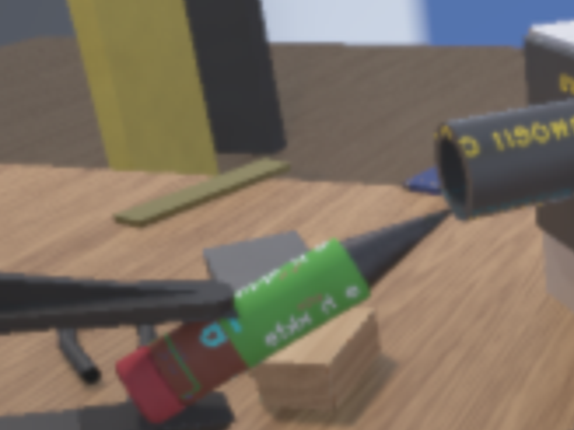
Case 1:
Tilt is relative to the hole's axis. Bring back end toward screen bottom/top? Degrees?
Toward screen top, 18°

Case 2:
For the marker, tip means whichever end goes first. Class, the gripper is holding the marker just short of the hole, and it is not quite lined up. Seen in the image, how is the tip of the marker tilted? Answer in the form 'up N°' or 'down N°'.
up 18°

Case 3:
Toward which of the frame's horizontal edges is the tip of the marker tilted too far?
Toward the top edge

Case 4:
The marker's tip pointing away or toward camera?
toward

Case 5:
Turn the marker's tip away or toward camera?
away

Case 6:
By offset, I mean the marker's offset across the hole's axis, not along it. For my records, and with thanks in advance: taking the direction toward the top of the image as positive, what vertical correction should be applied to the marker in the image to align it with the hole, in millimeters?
+9.6 mm

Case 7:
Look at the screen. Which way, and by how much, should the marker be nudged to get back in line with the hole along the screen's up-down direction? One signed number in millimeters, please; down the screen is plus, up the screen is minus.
-9.6 mm
